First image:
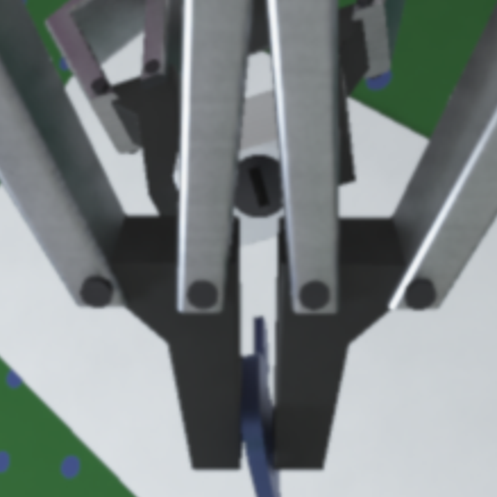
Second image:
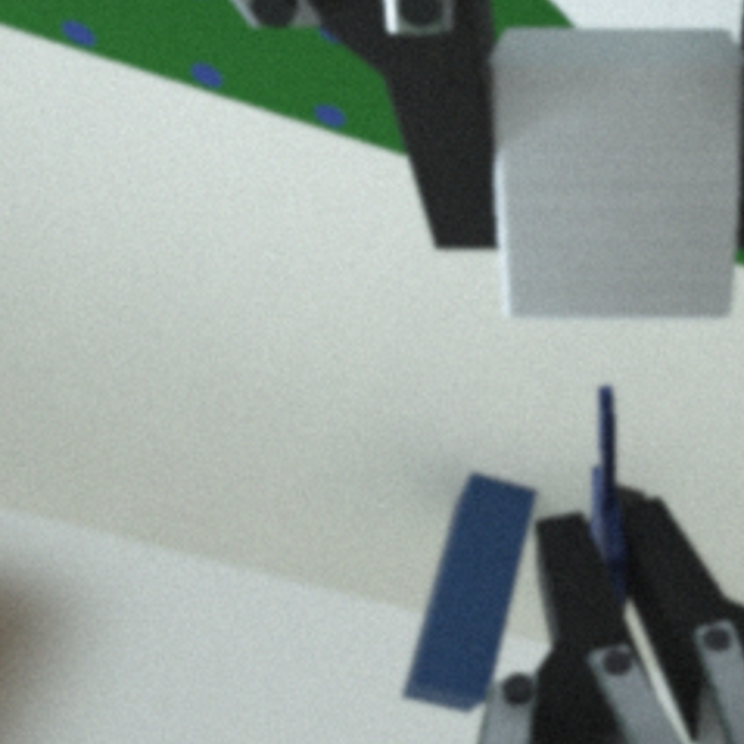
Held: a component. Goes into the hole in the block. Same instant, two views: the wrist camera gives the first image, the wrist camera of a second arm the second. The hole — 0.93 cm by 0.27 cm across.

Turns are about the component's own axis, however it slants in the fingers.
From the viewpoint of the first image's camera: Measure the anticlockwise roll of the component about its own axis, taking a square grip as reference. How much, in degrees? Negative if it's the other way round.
10
